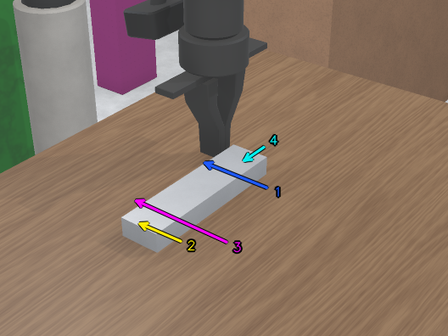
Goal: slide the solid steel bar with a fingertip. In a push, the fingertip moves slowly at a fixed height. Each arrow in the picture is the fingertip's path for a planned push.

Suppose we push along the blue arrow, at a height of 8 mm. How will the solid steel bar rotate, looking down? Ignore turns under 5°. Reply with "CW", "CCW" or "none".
CCW
